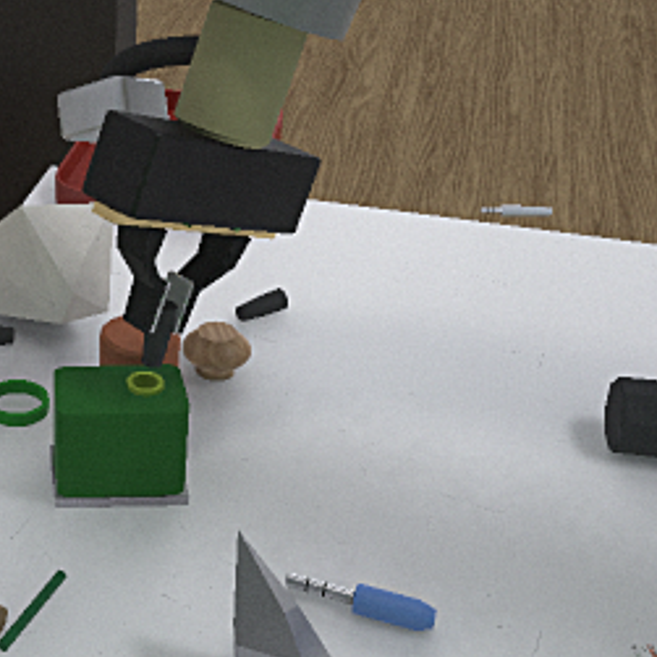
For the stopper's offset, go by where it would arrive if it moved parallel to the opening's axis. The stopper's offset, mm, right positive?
2.6 mm
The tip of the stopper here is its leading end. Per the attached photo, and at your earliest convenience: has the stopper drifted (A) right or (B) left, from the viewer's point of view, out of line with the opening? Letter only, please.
A
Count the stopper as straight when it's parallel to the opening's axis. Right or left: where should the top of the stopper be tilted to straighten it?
left
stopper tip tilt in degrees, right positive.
-8
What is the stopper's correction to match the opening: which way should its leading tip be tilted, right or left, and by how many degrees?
Right, 8 degrees
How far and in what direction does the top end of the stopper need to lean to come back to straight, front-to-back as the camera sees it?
7° toward the camera
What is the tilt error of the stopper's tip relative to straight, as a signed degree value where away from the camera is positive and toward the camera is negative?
-7°
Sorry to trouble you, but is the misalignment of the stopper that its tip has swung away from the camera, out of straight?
No
